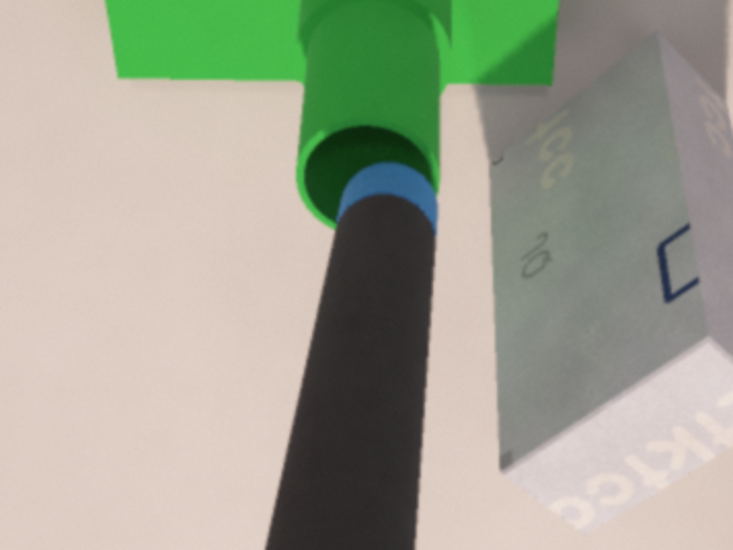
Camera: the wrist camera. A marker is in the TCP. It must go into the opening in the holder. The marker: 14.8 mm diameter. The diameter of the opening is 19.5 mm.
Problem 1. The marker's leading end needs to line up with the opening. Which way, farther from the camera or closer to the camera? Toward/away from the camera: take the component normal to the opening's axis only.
Closer
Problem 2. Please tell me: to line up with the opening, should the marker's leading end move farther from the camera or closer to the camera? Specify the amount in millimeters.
3 mm closer
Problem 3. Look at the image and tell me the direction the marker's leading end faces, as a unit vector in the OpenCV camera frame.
[0.01, -0.53, 0.85]
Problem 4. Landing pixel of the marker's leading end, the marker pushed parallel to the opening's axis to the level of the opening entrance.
(390, 199)
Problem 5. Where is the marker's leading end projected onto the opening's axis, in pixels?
(367, 188)
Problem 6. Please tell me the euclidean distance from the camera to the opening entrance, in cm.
24.4 cm
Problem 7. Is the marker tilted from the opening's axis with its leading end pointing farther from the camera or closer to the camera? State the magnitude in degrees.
16.9 deg farther
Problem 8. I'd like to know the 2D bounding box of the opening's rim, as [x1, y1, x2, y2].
[303, 125, 431, 231]
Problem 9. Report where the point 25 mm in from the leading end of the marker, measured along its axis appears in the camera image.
(381, 270)
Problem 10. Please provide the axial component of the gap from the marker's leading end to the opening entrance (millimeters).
2
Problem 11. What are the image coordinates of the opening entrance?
(367, 180)
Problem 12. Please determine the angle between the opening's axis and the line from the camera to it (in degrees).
36.1
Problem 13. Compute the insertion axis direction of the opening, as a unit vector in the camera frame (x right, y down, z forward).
[-0.01, -0.76, 0.65]
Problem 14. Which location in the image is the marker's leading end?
(390, 208)
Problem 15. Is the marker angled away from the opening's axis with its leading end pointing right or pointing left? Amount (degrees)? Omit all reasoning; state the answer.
2.4 deg right
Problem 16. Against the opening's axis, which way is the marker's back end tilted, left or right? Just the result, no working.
Left
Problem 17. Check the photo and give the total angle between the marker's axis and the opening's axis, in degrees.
17.1
